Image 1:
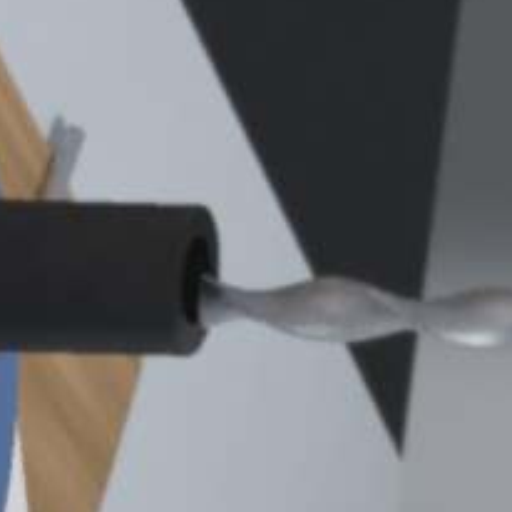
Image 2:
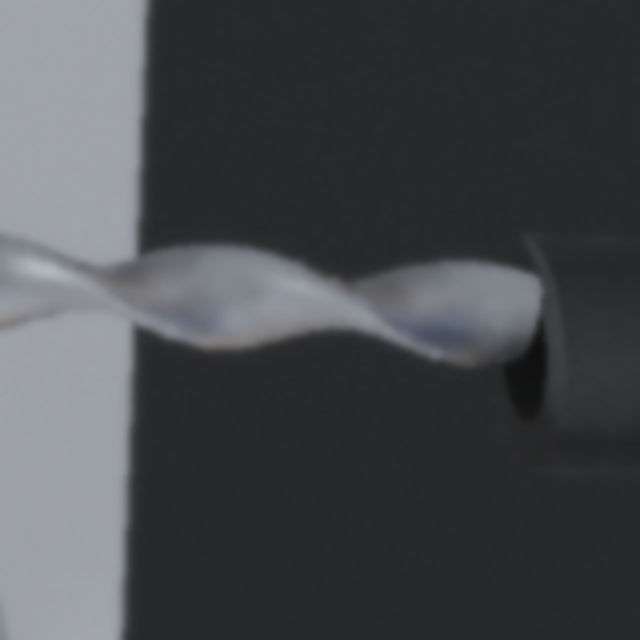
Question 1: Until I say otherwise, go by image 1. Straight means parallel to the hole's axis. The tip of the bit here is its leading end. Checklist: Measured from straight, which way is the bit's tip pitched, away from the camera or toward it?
The tip is pitched 2° toward the camera.
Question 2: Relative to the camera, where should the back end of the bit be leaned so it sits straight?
Toward the camera
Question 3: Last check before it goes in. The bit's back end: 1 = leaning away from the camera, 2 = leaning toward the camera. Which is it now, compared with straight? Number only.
1
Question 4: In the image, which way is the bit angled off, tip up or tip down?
Tip up
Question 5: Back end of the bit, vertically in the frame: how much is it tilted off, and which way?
2°, down
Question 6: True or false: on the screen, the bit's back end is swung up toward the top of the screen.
False
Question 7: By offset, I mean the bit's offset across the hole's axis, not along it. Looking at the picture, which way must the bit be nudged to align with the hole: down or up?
Up
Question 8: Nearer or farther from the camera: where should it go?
nearer
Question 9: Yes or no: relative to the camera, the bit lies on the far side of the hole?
Yes
